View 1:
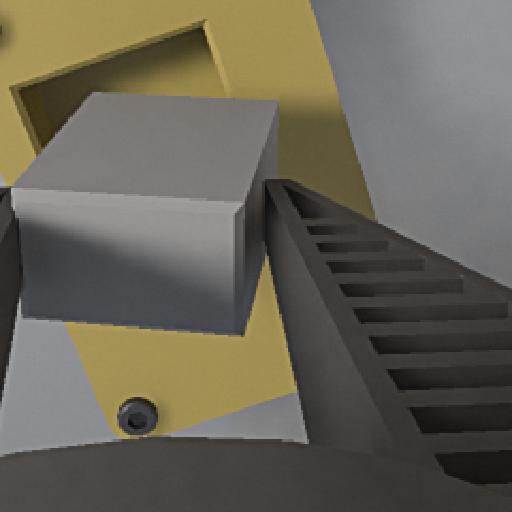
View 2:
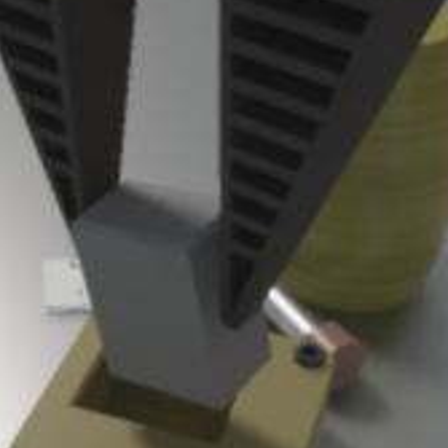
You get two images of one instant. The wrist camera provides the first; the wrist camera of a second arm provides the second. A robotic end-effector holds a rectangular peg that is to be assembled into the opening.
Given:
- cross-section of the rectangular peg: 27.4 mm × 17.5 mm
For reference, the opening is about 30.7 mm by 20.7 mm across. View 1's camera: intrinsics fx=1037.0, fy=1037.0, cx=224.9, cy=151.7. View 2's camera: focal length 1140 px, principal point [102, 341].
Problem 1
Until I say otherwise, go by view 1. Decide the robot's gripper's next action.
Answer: Swing the rectangular peg's tail end 13 degrees right and 5 degrees towards the camera, pivoting on its leading end. Twist it 18 degrees counterclockwise, as seen from its tail end. Shift the rectangular peg 8 mm left and 2 mm towards the camera. Then slide it straight in.
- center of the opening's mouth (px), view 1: [132, 119]
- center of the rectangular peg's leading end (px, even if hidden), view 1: [187, 149]
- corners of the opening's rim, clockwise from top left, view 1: [16, 90], [203, 26], [244, 147], [64, 208]
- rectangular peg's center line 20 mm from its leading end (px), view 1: [158, 206]
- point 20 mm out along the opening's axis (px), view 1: [130, 157]
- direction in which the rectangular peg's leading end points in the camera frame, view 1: [0.16, -0.37, 0.91]
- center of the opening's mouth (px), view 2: [160, 390]
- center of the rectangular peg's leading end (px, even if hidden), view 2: [191, 370]
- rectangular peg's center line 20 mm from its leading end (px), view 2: [172, 287]
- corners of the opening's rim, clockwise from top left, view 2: [108, 343], [244, 377], [216, 441], [73, 403]
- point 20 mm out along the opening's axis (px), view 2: [164, 315]
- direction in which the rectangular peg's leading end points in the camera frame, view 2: [0.22, 0.80, 0.56]
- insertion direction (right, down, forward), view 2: [-0.01, 0.77, 0.64]
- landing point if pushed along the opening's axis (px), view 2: [187, 411]
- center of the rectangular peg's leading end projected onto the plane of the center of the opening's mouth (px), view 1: [184, 128]

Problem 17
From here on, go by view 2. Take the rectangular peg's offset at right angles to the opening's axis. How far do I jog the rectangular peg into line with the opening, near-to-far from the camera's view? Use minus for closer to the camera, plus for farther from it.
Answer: +6 mm

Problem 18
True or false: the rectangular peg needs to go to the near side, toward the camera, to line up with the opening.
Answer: False

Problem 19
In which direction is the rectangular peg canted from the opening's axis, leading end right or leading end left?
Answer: right
